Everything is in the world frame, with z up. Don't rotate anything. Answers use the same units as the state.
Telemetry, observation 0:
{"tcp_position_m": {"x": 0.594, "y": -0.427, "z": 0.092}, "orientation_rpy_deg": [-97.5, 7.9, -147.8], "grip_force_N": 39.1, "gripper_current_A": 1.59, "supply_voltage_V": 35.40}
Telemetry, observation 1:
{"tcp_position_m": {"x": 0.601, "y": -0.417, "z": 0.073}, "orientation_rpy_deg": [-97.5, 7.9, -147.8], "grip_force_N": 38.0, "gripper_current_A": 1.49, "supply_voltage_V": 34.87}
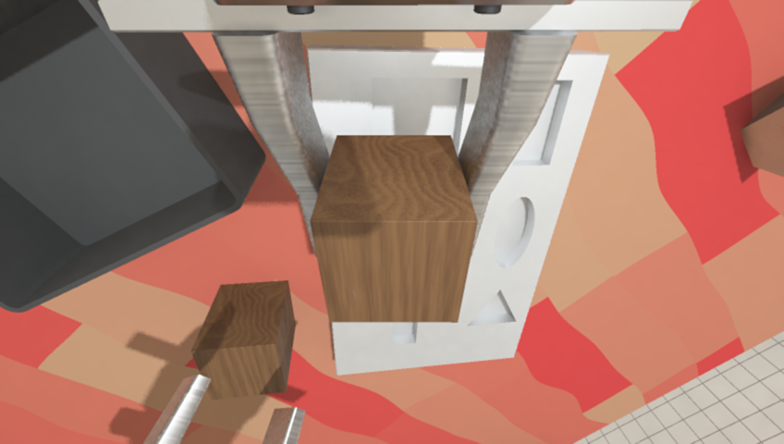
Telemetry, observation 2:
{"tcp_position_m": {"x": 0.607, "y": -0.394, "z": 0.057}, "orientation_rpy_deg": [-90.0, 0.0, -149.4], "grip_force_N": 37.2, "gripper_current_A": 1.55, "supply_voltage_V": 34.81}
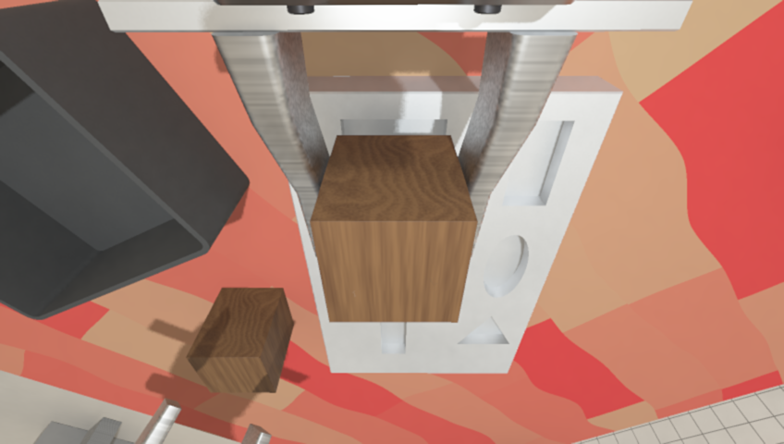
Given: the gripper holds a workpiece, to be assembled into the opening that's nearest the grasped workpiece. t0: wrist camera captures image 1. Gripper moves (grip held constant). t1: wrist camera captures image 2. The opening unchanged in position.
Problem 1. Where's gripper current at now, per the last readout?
1.55 A
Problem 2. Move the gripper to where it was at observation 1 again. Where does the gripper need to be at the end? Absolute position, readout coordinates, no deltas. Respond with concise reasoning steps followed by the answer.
Now at {"x": 0.607, "y": -0.394, "z": 0.057}
Move by {"x": -0.006, "y": -0.023, "z": 0.016}
x: 0.607 - 0.006 = 0.601
y: -0.394 - 0.023 = -0.417
z: 0.057 + 0.016 = 0.073
=> {"x": 0.601, "y": -0.417, "z": 0.073}
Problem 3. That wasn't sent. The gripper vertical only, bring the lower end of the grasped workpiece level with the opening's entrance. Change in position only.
{"x": 0.000, "y": 0.000, "z": -0.014}
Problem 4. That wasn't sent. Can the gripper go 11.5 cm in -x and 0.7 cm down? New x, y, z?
{"x": 0.492, "y": -0.394, "z": 0.050}
